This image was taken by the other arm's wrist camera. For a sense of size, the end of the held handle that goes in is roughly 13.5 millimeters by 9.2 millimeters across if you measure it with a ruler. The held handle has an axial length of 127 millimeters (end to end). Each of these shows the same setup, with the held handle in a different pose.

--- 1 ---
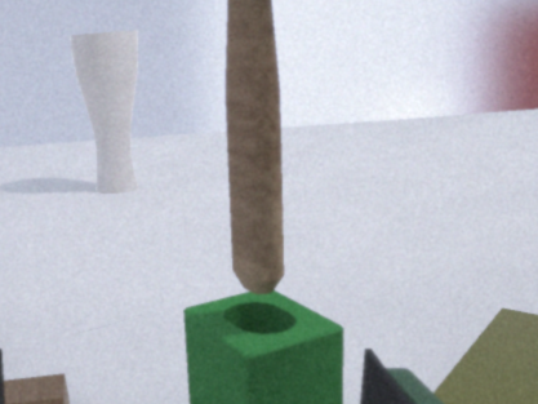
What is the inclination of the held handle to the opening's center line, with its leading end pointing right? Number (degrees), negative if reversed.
0
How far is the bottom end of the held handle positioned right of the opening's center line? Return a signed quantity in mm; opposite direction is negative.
0.0
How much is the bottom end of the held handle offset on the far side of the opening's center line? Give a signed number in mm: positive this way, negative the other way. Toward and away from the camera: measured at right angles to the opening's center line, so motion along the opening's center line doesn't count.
0.0
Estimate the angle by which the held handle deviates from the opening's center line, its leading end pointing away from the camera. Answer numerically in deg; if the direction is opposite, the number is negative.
0

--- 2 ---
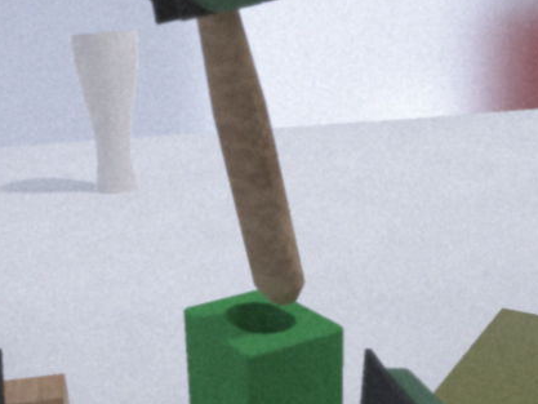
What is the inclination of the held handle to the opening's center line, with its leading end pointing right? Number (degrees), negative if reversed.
+10
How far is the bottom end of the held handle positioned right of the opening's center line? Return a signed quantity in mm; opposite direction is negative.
+5.3
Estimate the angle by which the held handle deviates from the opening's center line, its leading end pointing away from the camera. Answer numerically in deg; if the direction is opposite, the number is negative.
+5

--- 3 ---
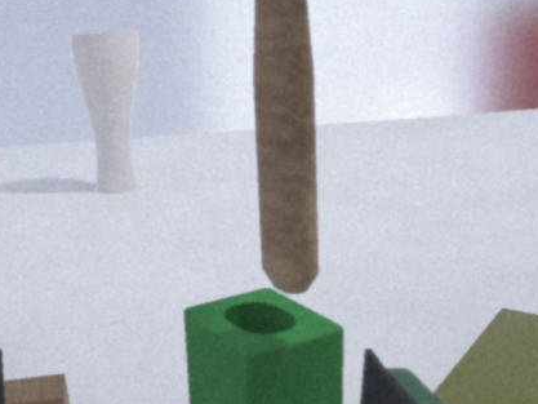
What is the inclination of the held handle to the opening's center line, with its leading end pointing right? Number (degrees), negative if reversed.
+1
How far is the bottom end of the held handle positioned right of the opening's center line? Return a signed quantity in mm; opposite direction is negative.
+6.9
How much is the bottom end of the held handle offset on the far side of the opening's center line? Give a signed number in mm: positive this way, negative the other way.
-9.0

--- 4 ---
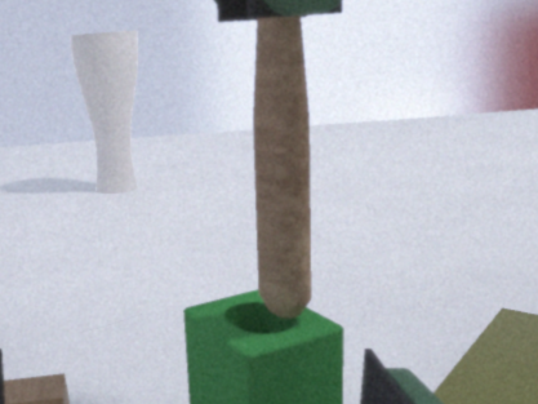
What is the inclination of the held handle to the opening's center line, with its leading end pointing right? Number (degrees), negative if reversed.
0
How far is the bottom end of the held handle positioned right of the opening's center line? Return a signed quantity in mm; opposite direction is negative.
+5.8
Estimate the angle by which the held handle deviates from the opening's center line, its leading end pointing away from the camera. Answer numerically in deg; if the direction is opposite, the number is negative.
0

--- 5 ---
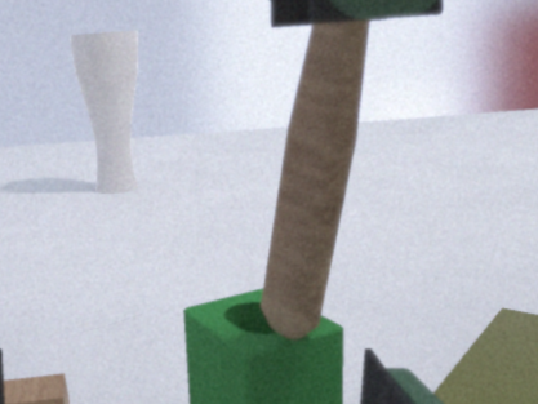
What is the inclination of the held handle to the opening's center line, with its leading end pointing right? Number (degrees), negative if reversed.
-9
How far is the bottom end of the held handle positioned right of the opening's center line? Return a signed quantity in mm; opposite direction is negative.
+6.0
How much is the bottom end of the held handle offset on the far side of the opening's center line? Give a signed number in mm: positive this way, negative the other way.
-8.2
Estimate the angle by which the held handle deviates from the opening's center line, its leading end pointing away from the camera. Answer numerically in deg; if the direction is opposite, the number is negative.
+10

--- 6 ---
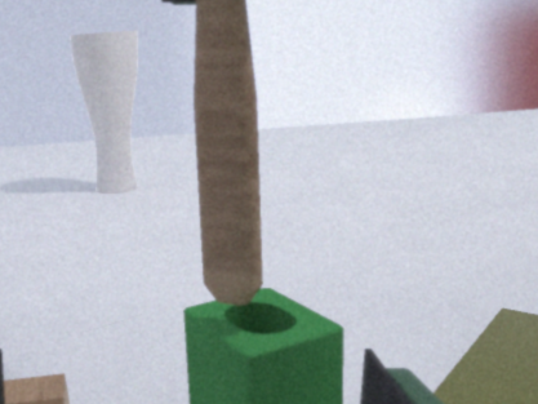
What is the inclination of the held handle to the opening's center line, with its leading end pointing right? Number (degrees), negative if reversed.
0
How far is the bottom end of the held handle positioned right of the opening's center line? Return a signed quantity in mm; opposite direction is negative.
-5.7
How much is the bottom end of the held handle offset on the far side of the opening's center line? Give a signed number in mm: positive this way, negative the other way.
-3.2
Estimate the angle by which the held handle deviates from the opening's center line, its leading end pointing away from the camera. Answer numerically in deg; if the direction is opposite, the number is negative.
0

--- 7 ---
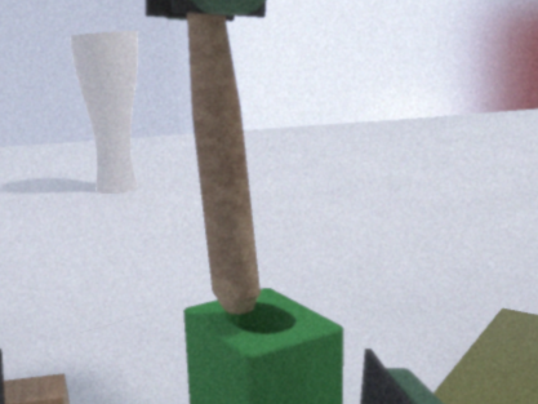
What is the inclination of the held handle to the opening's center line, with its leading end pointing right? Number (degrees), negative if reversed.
+4
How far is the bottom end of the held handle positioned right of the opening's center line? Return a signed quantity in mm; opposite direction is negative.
-4.8
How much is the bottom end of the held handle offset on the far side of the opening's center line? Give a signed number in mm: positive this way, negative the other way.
-2.9
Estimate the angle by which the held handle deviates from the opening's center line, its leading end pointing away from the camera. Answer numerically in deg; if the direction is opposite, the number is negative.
-7

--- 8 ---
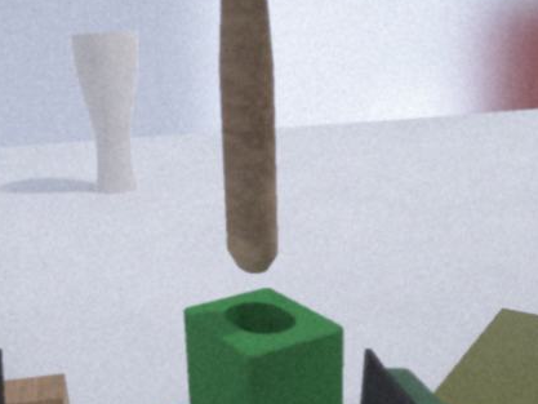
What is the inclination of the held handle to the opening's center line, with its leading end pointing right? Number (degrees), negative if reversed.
0
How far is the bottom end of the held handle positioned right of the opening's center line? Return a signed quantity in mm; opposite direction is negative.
-1.1
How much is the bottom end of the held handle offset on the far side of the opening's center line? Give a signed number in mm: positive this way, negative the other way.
+0.3
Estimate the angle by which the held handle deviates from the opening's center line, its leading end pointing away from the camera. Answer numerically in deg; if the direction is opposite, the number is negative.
+2
